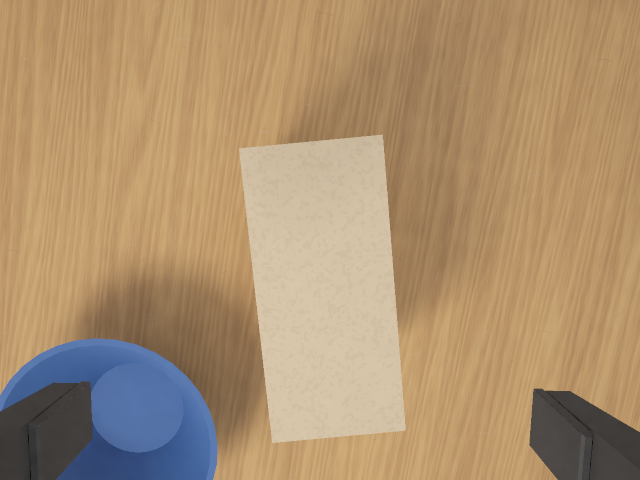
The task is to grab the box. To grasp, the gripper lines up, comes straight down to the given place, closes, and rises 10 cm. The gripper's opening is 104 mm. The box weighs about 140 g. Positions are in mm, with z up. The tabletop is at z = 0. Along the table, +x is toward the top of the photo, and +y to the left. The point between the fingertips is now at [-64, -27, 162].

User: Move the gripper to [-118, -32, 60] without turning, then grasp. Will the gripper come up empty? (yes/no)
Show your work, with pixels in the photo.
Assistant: Open fingertips: [214, 413] and [435, 416]
Their height above the table: 60 mm
Way in: clear.
The fingers overlap it by 32 mm from their tips.
They meet a corner or a slope.
That's too steep for friction to hold.
Answer: yes
